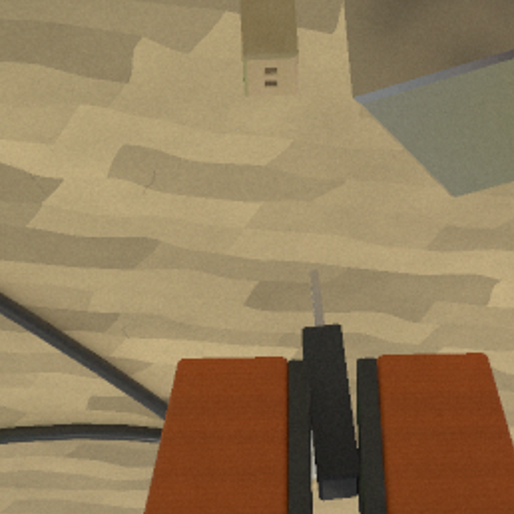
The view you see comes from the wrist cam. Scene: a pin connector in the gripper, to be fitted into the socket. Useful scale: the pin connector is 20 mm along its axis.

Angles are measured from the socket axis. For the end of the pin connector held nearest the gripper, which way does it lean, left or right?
right
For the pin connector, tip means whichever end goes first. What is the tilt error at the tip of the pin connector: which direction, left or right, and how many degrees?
Left, 3°
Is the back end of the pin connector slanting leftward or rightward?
It slants rightward.
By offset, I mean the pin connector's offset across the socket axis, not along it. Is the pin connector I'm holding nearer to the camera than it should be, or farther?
It's nearer than it should be.
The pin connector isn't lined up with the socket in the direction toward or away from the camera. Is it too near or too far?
Too near
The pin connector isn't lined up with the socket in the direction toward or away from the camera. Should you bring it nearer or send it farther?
Farther
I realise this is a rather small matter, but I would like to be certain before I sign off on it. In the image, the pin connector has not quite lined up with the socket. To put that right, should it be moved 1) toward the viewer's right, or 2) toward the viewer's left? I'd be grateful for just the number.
2
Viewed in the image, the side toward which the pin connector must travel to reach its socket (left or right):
Left
